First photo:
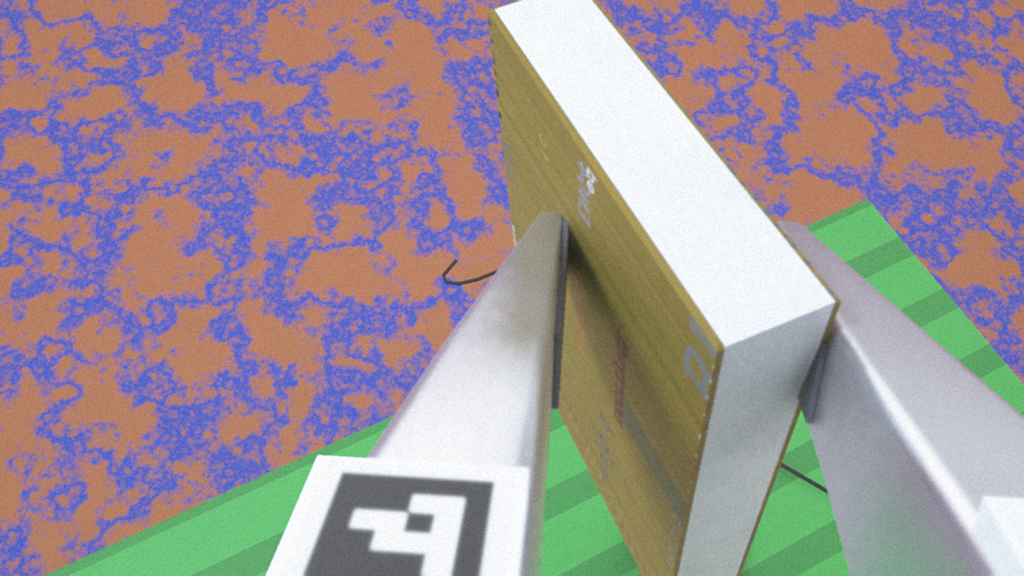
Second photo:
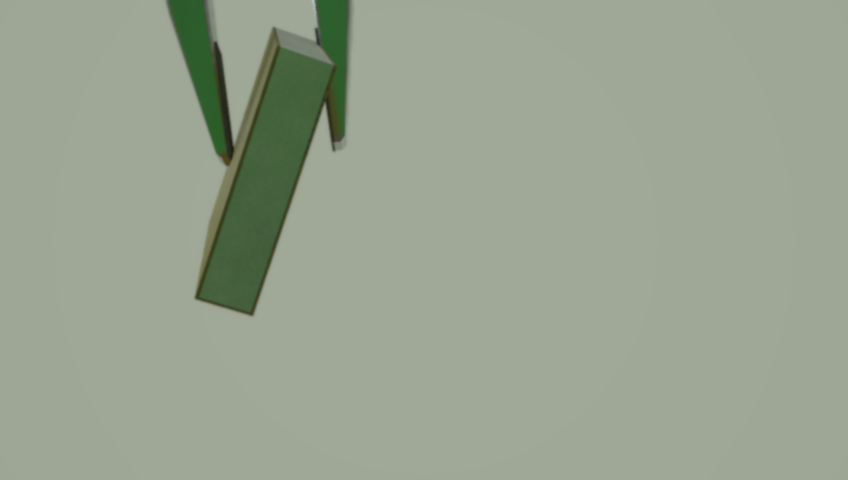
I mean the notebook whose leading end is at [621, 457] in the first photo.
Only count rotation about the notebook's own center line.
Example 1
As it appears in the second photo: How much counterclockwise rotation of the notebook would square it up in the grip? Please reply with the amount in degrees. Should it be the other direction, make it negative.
27

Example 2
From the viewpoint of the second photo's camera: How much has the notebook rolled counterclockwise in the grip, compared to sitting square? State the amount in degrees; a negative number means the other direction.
-27

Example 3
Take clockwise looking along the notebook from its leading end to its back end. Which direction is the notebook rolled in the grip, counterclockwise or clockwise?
clockwise

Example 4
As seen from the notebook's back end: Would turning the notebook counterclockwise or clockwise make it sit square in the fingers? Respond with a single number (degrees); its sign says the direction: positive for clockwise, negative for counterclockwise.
27
